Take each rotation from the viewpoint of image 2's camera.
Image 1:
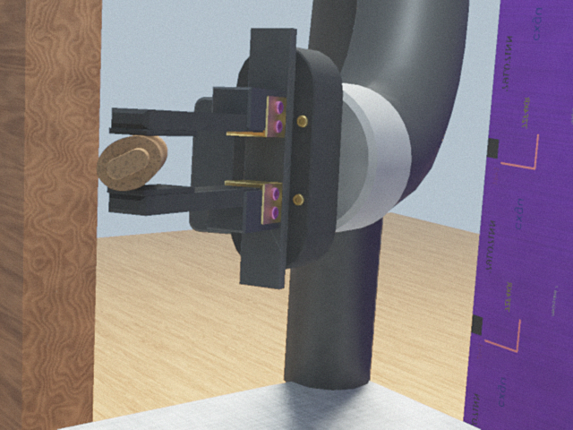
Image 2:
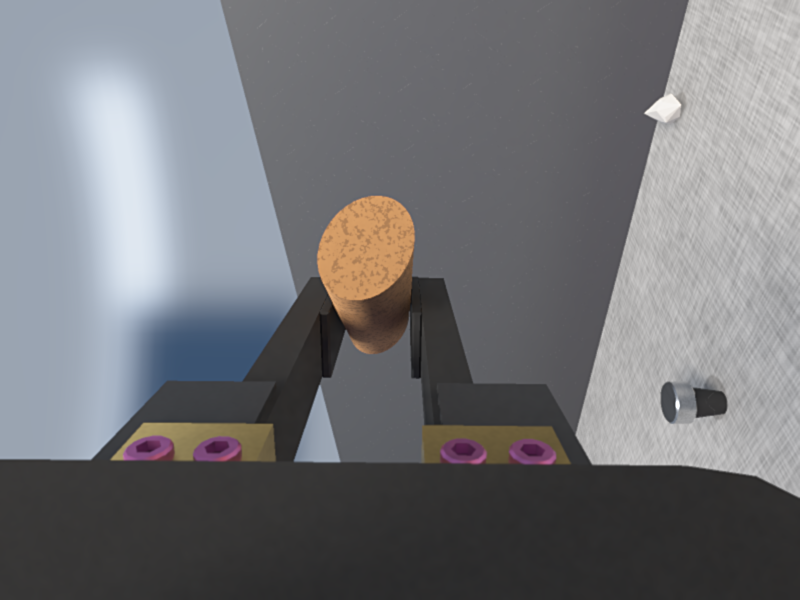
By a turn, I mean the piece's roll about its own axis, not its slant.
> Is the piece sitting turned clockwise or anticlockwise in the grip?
Clockwise
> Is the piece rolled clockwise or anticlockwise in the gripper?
Clockwise
